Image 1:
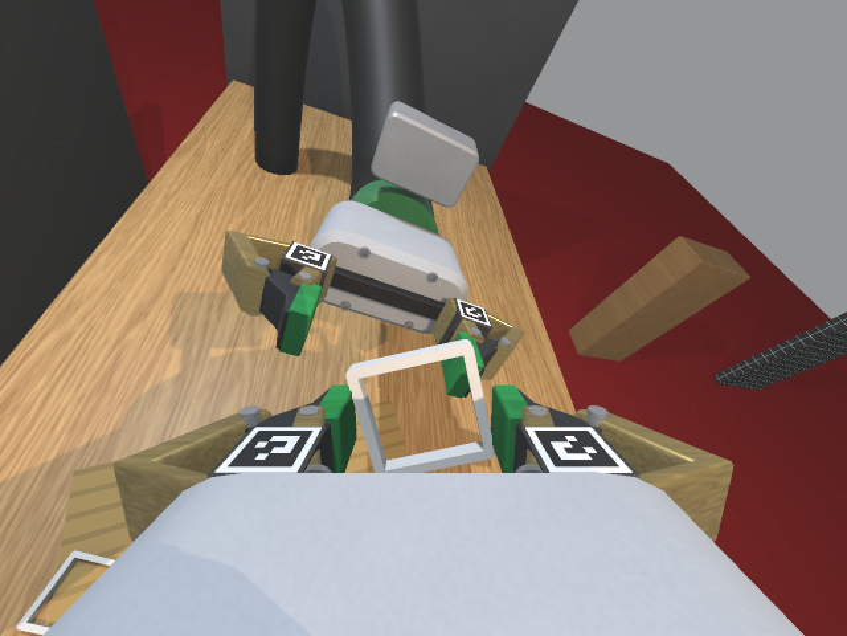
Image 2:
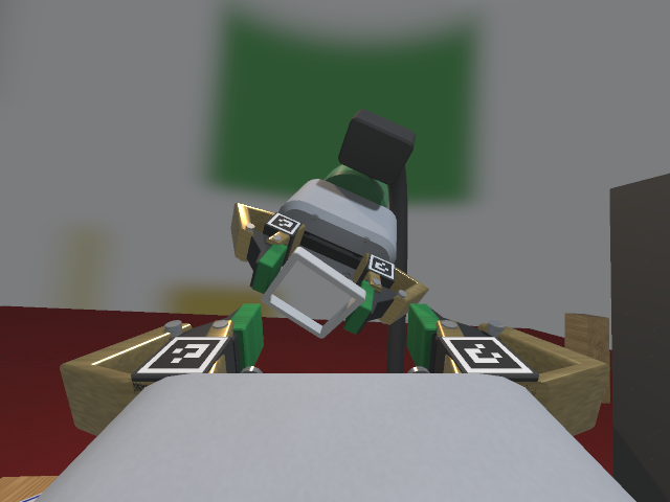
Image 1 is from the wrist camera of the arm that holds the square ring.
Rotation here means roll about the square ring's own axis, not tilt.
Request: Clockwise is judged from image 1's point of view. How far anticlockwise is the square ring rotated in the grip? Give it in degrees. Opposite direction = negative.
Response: 13.1

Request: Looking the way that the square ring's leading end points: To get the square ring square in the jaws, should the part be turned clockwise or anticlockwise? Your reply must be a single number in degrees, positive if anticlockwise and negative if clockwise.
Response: -13.1

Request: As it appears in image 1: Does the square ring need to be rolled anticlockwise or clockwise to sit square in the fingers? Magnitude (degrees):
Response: 13.1° clockwise

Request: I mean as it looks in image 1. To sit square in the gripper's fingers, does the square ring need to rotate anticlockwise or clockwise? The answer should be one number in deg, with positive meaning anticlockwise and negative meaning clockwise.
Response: -13.1
